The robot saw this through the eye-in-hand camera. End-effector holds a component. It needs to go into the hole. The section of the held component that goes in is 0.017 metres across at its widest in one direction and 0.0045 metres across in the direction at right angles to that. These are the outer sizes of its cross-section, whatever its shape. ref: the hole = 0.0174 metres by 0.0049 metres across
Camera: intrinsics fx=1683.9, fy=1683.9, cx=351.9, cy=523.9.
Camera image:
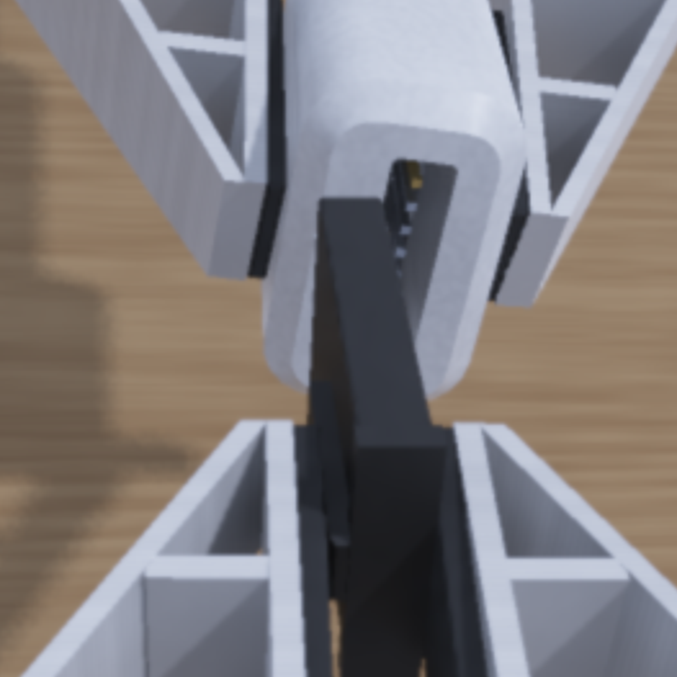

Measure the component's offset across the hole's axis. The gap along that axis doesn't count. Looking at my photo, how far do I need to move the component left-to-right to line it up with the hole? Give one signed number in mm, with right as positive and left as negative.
+5 mm

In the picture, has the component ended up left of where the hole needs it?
Yes

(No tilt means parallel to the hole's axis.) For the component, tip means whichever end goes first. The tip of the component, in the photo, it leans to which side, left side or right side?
left

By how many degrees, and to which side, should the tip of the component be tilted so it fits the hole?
2° to the right

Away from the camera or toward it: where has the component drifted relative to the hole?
Toward it

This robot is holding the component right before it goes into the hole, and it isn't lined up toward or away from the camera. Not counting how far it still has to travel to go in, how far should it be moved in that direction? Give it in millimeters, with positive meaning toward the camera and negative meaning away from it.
-1 mm

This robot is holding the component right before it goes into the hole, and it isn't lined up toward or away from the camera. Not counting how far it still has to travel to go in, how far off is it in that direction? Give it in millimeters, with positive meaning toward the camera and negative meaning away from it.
+1 mm

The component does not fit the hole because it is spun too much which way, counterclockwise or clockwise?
counterclockwise

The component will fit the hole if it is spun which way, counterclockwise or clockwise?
clockwise

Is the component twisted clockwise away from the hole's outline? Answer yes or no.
No

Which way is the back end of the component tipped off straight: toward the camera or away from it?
The back end is tipped toward the camera.

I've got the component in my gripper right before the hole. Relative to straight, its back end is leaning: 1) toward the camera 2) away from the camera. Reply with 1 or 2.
1

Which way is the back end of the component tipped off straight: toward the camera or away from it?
The back end is tipped toward the camera.
